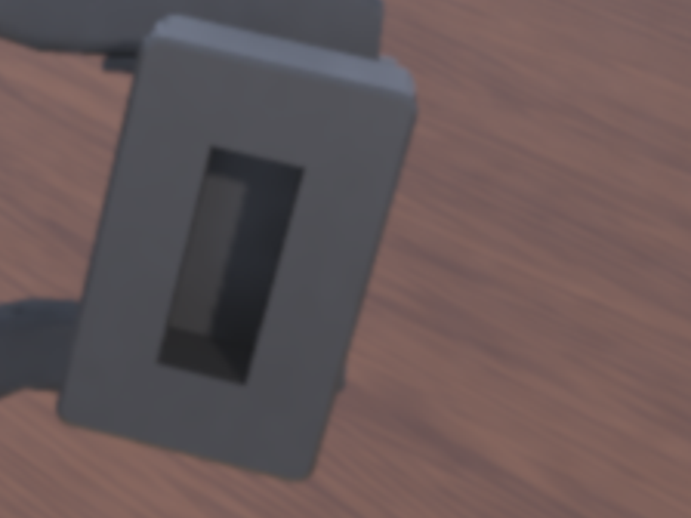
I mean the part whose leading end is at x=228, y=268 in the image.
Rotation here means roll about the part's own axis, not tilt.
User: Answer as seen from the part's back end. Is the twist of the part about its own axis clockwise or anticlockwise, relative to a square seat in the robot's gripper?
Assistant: anticlockwise
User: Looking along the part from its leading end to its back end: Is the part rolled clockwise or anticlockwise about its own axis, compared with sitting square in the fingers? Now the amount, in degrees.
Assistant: 10° clockwise
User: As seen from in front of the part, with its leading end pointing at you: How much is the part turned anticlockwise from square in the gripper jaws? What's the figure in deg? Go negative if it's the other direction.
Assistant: -10
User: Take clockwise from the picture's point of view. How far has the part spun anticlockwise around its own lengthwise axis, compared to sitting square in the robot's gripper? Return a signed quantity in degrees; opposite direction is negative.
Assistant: -10
